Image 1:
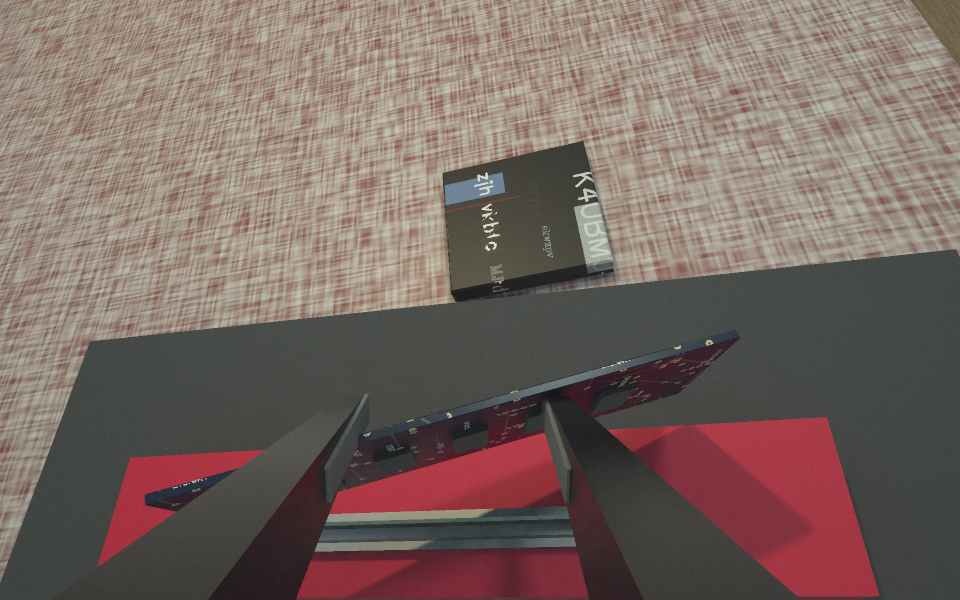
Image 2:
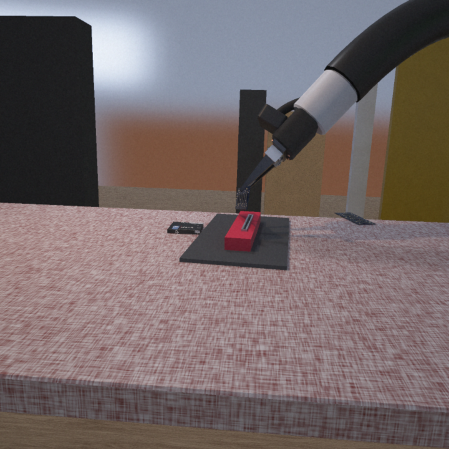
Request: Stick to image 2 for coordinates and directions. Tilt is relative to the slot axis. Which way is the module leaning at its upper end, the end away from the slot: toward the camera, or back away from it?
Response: Back away from it

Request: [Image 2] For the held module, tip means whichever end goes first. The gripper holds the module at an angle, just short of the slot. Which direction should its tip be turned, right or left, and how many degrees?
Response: Right, 6.0 degrees

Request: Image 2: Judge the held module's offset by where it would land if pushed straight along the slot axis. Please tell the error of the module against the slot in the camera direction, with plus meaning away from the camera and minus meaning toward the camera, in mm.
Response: +12.4 mm

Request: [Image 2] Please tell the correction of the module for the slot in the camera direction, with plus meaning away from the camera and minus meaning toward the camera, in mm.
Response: -12.4 mm

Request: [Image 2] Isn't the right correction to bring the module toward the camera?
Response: Yes

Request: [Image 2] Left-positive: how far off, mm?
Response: 11.8 mm

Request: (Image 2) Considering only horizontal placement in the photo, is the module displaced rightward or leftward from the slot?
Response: It's displaced leftward.

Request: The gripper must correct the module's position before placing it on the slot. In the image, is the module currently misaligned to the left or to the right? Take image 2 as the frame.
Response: To the left
